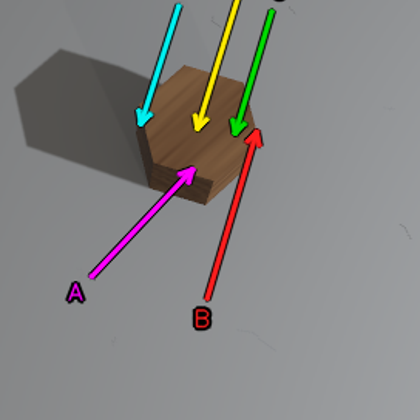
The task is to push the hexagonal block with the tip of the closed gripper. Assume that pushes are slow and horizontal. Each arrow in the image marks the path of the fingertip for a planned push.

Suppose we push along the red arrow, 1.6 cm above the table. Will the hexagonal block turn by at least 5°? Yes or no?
Yes
